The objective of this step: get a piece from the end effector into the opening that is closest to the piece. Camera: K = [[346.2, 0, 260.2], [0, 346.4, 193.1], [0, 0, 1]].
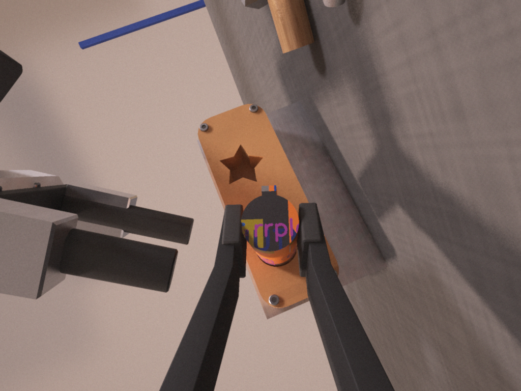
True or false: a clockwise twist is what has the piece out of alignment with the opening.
True

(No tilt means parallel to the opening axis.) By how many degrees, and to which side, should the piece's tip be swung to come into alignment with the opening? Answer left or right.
2.5 degrees, left

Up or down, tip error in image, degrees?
Up 1.8°

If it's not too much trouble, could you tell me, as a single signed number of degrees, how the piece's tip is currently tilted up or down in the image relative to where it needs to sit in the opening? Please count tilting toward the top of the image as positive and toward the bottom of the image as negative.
+1.8°
